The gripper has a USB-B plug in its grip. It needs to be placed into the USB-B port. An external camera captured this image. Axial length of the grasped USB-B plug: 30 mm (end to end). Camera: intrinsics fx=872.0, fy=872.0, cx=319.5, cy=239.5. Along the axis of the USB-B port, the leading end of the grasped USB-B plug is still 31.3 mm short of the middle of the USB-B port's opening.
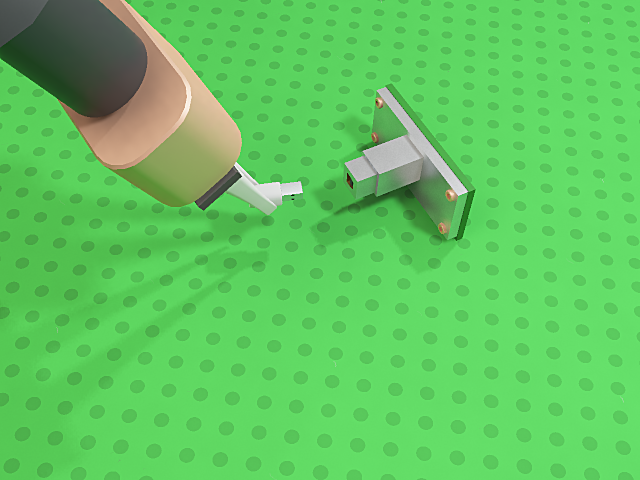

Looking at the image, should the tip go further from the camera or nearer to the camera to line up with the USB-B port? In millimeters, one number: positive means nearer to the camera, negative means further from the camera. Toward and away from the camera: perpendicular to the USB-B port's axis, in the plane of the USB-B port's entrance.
-6.7
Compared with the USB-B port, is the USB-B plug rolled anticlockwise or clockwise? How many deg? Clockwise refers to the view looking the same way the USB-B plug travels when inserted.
Can't tell exactly from this view: somewhere between 14.0° clockwise and 19.0° anticlockwise. A closer look or another angle would help.
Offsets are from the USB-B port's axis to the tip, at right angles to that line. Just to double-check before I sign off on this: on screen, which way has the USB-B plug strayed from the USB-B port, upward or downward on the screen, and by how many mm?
Upward, 4.8 mm
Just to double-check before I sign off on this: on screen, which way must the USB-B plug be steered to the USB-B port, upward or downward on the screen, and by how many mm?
Downward, 4.8 mm
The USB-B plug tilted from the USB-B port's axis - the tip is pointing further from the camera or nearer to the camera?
nearer
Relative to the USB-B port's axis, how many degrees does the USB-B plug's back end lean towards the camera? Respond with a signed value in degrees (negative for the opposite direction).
-11.3
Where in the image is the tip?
(301, 190)
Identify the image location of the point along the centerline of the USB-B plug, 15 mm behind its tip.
(275, 194)
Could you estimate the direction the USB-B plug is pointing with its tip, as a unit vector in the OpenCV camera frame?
[0.99, -0.13, 0.11]
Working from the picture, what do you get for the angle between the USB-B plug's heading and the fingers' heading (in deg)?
65.2
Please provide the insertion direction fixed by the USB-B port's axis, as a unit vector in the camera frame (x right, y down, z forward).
[0.89, -0.36, 0.29]
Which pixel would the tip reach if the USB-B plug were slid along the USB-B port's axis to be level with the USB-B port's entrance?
(350, 172)
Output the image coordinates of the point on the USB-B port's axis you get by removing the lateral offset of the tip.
(301, 200)
